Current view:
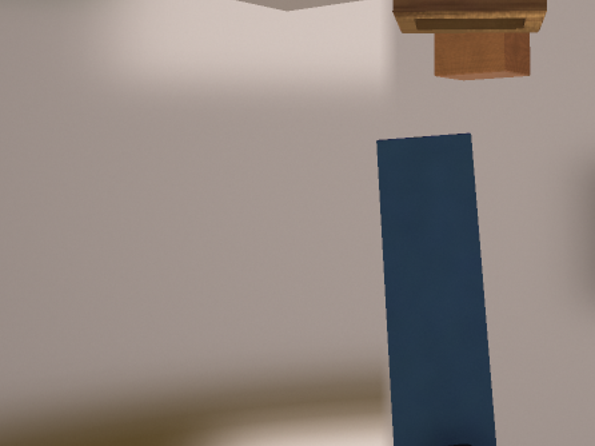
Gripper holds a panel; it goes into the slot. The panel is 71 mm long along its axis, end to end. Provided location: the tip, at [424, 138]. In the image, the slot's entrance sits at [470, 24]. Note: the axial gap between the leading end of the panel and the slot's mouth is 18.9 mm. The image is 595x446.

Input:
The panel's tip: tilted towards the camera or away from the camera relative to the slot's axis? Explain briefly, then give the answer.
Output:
If it were straight, the panel would be seen about 85° from end-on
It's seen about 83° from end-on
Its back end leans 85 - 83 = 2° towards the camera, so its tip points away from the camera
Answer: Away

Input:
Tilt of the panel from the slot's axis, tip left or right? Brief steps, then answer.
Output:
Tip at [424, 138]
50 mm back along its center line: [444, 428]
If it were straight, that would be at [423, 426]
The difference has a component of 20.9 px right
At about 5.81 px/mm, that's 20.9 / 5.81 = 3.6 mm
Its back end leans asin(3.6 / 50) = 4° that way, so its tip points left
Answer: Left

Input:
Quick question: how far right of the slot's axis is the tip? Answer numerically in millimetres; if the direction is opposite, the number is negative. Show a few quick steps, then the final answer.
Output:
Tip at [424, 138], slot at [470, 24]
Gap along the axis ≈ 18.9 mm
Pushed straight in, it lands at [424, 37]
Its miss has a component of 45.4 px left
Scale that way ≈ 5.53 px/mm
Offset = 45.4 / 5.53 = 8.2 mm
Answer: -8.2

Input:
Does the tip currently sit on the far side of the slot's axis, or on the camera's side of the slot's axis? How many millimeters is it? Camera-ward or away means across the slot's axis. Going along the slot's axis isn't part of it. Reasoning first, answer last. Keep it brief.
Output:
Tip at [424, 138], slot at [470, 24]
Gap along the axis ≈ 18.9 mm
Pushed straight in, it lands at [424, 37]
Its miss has a component of 13.6 px away from the camera
Scale that way ≈ 1.27 px/mm
Offset = 13.6 / 1.27 = 10.7 mm
Answer: 10.7 mm to the far side

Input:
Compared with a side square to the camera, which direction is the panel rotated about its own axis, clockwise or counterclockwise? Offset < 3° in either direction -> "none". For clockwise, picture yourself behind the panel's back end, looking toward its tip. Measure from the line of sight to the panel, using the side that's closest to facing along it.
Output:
none

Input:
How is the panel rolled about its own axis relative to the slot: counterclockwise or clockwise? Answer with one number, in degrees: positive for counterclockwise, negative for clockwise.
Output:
-2

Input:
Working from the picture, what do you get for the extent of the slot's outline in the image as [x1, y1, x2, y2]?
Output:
[413, 18, 526, 29]

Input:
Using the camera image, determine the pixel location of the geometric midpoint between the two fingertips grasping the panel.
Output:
[444, 437]

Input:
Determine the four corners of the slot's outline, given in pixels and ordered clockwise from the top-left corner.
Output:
[413, 19], [526, 18], [522, 28], [417, 29]
